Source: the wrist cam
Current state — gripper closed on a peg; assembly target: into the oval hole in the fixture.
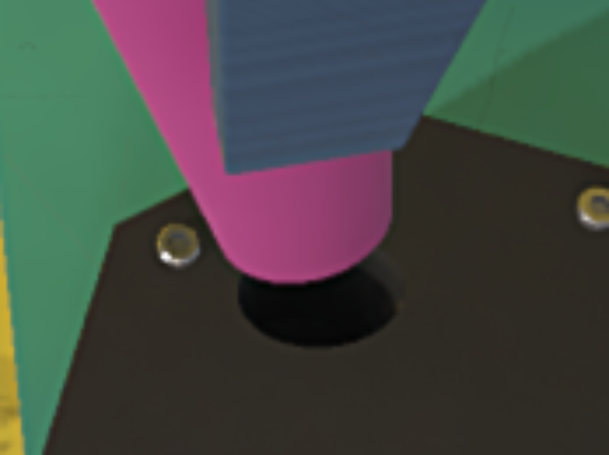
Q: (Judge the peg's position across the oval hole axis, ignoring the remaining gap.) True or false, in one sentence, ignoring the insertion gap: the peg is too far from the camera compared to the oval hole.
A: False, it is not too far from the camera.
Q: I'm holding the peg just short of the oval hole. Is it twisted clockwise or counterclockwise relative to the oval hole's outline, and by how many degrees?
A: Counterclockwise, 3 degrees.
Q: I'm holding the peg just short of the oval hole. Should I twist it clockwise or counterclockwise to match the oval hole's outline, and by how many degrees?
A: Clockwise, 3 degrees.
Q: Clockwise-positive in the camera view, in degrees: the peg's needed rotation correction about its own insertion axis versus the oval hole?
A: 3°
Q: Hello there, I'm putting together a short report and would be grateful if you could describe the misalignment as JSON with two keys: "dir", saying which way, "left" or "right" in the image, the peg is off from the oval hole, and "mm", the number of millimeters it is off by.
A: {"dir": "left", "mm": 4.2}
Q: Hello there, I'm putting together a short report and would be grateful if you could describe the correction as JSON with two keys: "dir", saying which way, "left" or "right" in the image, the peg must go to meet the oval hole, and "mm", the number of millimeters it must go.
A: {"dir": "right", "mm": 4.2}
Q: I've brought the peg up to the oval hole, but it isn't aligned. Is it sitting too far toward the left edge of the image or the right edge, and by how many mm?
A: The left edge, 4.2 mm
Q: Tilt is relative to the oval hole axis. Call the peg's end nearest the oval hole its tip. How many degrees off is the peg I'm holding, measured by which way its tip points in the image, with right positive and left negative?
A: 7°
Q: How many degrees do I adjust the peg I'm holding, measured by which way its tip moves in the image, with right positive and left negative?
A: -7°
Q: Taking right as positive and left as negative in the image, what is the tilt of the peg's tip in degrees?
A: 7°
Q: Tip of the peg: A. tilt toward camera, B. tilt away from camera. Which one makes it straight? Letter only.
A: A
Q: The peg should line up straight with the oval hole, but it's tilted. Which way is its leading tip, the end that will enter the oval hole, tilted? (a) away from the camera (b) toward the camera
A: a
